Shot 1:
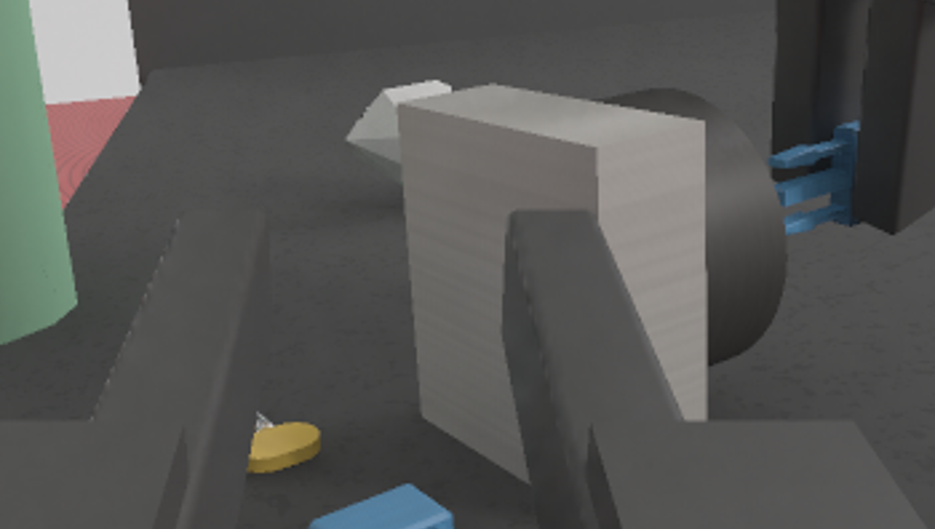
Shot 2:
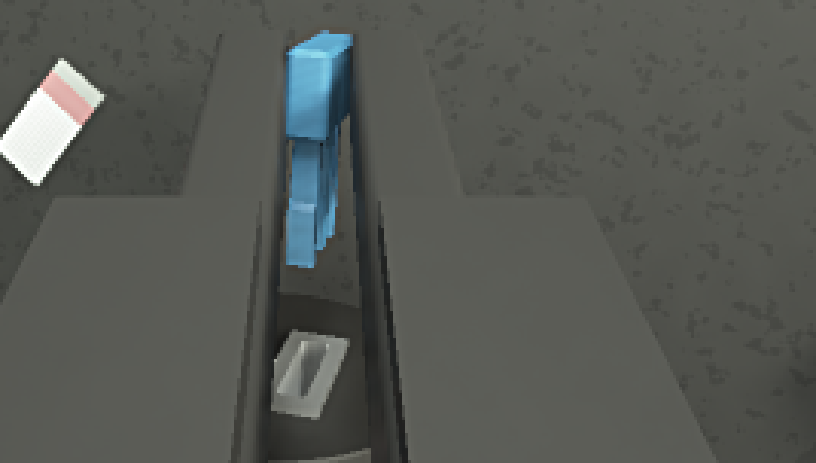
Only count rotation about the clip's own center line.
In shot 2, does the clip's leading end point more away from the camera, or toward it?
Away
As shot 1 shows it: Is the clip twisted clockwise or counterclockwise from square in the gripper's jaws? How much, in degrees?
13 degrees counterclockwise
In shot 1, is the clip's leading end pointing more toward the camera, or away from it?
Toward
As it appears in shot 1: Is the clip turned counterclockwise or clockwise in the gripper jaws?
Counterclockwise
